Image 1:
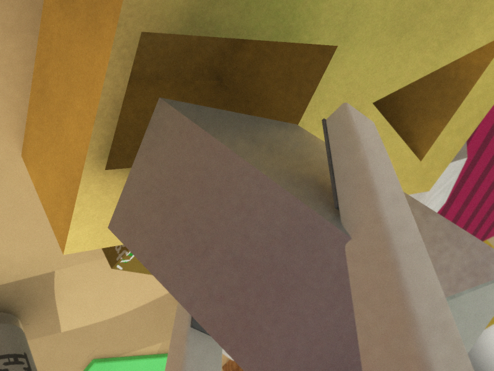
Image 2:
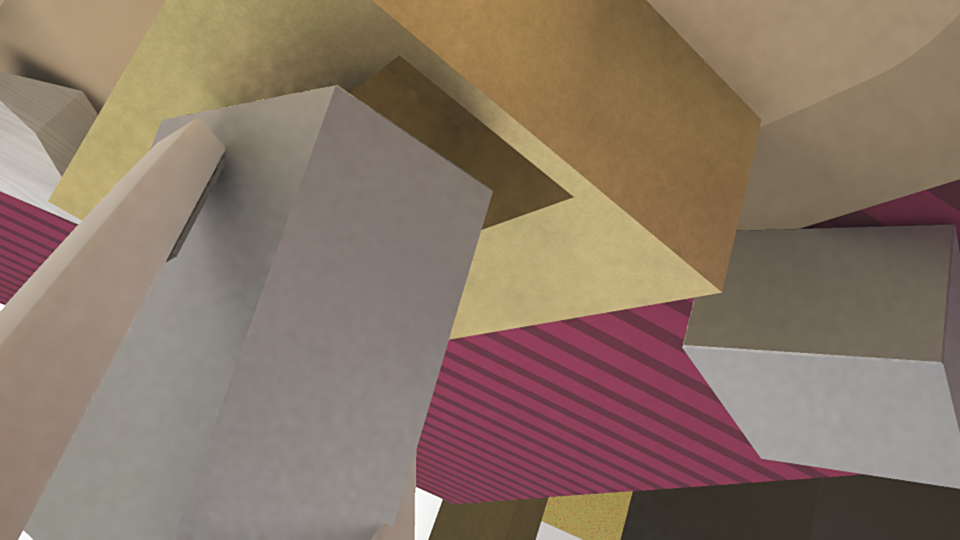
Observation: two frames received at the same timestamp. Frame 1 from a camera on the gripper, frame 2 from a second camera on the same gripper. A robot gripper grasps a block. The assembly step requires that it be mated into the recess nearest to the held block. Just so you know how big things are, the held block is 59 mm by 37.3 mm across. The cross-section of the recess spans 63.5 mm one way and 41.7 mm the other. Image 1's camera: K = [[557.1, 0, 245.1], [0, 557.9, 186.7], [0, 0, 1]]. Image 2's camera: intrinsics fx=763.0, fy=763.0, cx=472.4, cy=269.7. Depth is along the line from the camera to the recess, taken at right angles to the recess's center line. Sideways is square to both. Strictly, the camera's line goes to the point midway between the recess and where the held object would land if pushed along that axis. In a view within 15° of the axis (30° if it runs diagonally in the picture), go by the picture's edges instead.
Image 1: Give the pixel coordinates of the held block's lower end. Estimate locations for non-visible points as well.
(211, 169)

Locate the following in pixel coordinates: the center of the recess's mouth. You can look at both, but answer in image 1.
(226, 105)

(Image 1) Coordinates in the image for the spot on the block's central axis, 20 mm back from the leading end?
(257, 206)

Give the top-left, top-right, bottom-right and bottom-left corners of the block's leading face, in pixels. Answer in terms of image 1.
(159, 98), (294, 124), (248, 220), (108, 225)

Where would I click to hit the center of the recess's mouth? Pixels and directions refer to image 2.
(400, 178)

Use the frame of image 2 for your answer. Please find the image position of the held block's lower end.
(319, 151)

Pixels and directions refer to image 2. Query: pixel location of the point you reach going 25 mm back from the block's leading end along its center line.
(275, 274)

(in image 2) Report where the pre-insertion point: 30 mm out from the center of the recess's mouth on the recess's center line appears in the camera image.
(341, 303)

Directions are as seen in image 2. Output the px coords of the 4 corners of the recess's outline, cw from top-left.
(258, 163), (399, 55), (574, 197), (401, 258)

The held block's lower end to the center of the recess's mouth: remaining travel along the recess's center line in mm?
6.9 mm

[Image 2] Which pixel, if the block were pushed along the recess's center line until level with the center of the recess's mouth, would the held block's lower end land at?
(334, 124)

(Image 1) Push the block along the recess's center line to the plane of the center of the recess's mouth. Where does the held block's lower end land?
(200, 154)

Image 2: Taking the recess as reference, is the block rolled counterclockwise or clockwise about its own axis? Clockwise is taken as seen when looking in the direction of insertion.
clockwise

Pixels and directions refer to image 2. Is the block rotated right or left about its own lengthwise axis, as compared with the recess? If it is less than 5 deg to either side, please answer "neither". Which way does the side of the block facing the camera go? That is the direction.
right

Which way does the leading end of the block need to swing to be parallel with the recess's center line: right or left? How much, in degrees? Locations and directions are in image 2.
8 deg right

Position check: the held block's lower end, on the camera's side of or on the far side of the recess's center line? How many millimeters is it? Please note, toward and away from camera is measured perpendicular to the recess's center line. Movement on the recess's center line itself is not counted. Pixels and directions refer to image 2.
7.2 mm to the camera's side

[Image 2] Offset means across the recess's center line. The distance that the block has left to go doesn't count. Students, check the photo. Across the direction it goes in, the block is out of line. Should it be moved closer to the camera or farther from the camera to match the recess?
Farther

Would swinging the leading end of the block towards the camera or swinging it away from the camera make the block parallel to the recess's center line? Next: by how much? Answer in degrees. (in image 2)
11 deg away

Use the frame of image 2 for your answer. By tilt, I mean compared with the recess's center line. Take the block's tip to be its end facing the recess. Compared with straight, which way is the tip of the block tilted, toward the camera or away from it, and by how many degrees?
Toward the camera, 11°

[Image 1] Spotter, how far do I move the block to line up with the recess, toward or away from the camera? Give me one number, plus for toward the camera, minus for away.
+10.8 mm

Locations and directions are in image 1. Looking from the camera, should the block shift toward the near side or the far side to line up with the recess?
Near side

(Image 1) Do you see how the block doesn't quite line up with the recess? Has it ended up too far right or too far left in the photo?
It's ended up too far left.

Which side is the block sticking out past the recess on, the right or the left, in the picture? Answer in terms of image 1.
left
